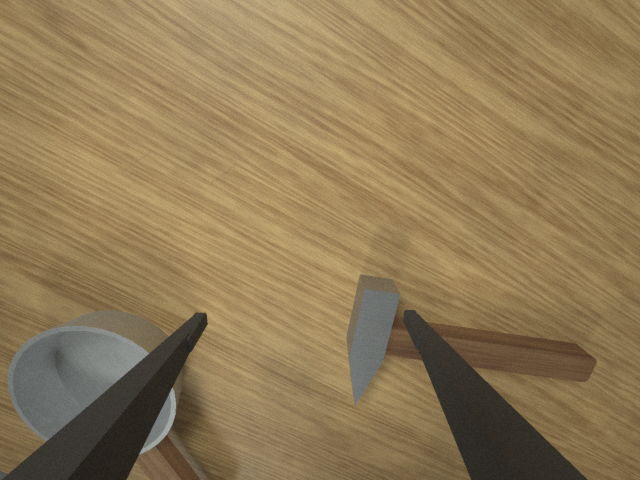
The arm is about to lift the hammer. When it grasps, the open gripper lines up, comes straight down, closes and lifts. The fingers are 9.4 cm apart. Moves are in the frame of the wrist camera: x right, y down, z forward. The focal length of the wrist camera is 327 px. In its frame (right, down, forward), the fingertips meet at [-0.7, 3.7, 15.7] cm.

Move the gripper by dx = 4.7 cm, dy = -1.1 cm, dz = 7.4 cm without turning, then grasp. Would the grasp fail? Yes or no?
Yes

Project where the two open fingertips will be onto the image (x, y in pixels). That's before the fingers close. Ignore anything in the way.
[309, 278] and [442, 276]
